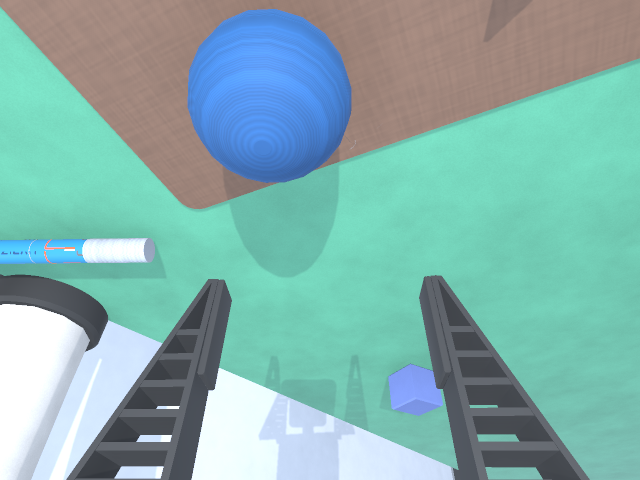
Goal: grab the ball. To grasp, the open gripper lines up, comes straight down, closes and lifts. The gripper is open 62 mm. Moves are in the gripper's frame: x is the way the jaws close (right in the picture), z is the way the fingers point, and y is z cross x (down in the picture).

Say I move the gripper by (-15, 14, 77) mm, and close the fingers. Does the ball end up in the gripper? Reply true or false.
false
